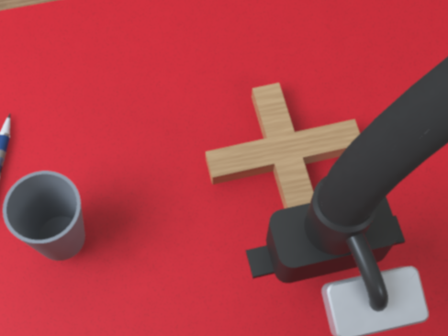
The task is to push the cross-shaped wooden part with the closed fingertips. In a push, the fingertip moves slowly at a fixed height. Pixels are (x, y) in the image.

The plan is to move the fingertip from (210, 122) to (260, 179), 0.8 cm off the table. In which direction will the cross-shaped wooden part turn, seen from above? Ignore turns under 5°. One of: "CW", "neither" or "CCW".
CCW
